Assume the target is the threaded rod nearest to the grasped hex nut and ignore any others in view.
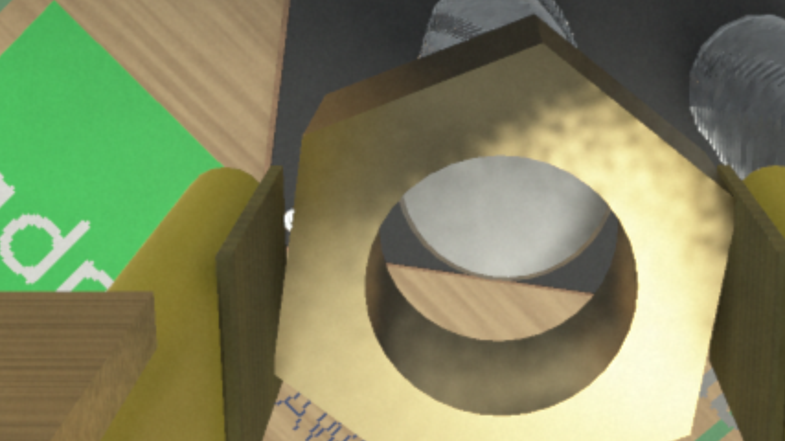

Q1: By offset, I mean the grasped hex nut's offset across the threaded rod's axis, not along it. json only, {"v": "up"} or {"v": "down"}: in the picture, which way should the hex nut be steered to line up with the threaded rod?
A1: {"v": "up"}
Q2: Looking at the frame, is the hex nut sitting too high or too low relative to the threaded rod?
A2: Too low
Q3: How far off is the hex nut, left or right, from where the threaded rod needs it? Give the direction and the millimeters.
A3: 0.8 mm left
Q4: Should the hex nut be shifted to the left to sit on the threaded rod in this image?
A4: No
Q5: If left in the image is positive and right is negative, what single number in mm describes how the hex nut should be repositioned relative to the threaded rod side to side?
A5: -0.8 mm
